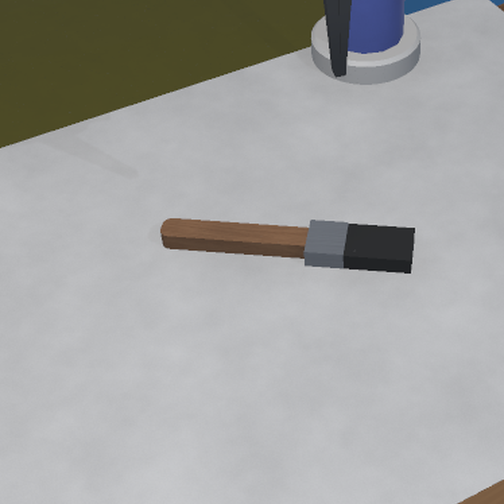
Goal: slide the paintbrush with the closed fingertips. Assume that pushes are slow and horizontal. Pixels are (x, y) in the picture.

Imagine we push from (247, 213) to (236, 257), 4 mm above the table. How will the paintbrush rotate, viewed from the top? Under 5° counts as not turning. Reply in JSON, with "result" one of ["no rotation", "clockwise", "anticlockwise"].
{"result": "anticlockwise"}
